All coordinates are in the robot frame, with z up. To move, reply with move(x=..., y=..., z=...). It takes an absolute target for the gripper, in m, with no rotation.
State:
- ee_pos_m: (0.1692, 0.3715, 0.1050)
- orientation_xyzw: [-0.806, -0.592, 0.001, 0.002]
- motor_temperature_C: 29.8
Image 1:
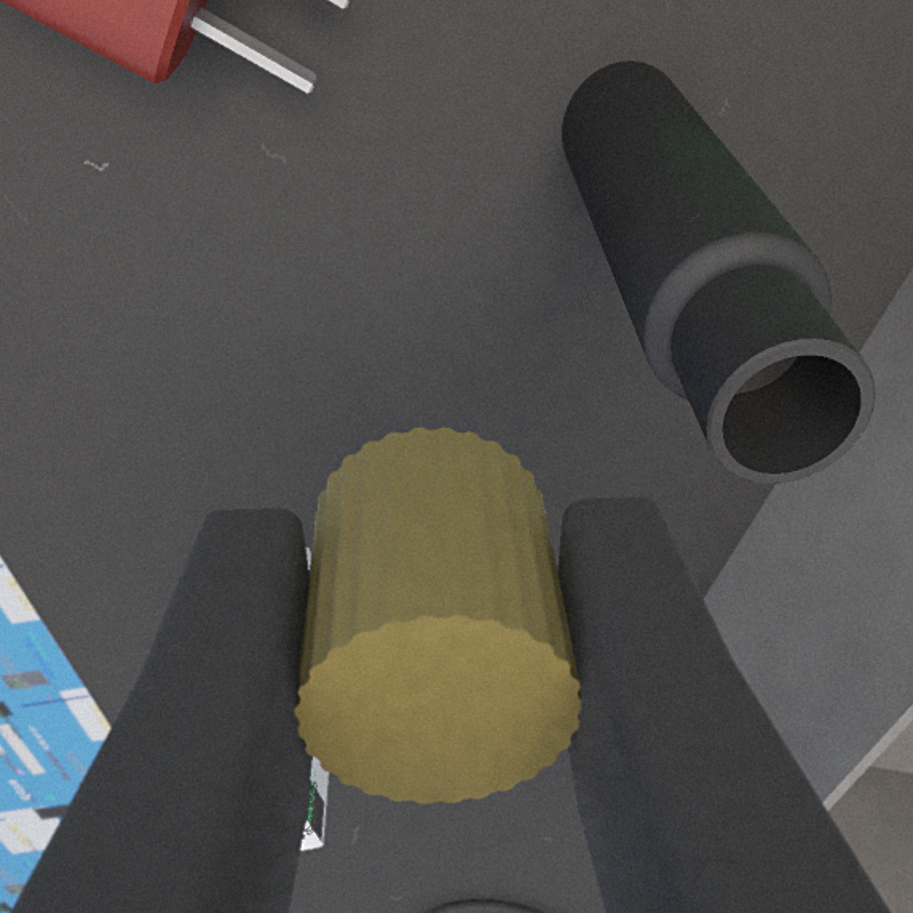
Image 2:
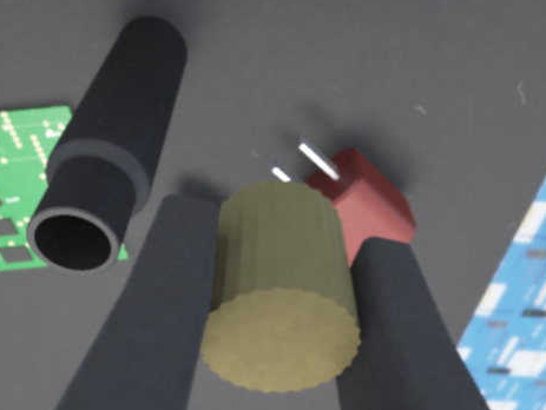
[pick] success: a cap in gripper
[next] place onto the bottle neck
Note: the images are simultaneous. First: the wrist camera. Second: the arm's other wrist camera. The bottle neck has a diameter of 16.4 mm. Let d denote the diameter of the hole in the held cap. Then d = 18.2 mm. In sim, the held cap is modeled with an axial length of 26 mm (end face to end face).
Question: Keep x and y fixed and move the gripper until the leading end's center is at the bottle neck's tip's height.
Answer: move(x=0.1692, y=0.3715, z=0.1047)
